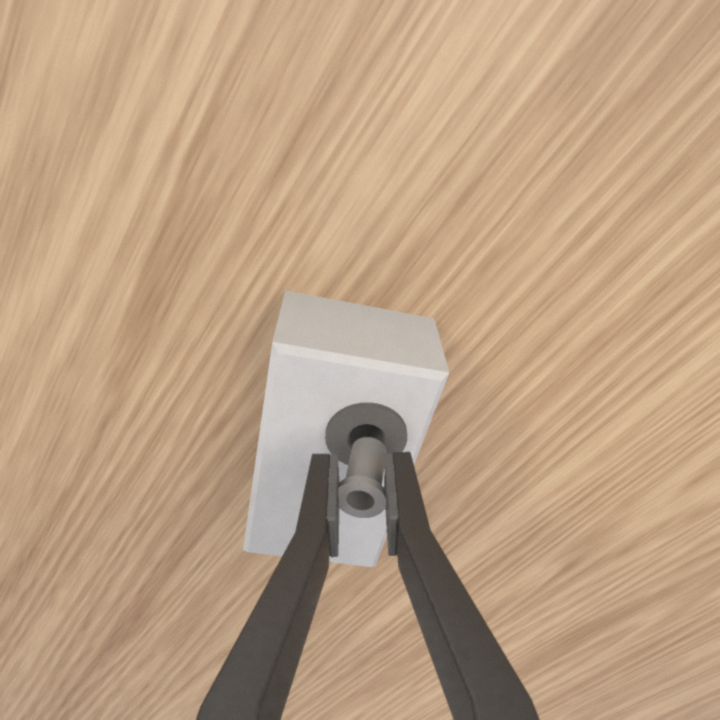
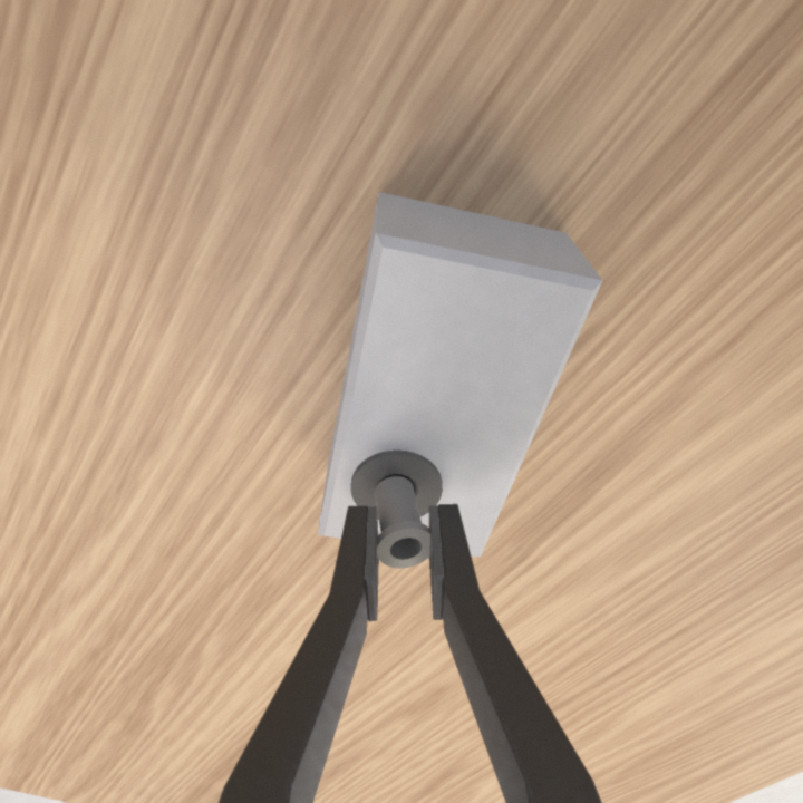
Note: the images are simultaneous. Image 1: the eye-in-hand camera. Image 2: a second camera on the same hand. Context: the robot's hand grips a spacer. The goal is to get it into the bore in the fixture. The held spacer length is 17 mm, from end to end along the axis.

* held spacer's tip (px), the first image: (369, 450)
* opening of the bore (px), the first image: (366, 438)
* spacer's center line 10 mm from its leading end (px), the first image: (364, 477)
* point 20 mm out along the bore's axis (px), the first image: (368, 496)
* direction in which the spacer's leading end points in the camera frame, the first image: [0.14, -0.54, 0.83]
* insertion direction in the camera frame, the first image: [-0.01, -0.55, 0.83]
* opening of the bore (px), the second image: (396, 490)
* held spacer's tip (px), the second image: (393, 491)
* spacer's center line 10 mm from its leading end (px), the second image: (400, 522)
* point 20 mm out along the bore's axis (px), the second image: (397, 556)
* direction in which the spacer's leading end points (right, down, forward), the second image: [-0.16, -0.57, 0.80]
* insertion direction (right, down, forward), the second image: [-0.01, -0.57, 0.82]
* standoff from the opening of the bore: 2.4 mm
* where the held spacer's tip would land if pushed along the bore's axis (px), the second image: (393, 484)
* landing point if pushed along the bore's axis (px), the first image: (369, 444)

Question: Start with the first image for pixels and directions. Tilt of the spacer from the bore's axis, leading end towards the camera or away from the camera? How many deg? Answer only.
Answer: 1 degree away

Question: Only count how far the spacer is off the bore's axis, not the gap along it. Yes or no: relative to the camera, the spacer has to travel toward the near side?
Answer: Yes

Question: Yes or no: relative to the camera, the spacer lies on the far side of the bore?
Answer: Yes

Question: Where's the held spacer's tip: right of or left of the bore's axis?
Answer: right

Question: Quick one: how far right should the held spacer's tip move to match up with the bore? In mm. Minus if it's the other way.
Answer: -0.7

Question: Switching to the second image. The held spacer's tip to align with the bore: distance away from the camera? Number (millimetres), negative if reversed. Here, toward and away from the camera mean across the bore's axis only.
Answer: +2.0
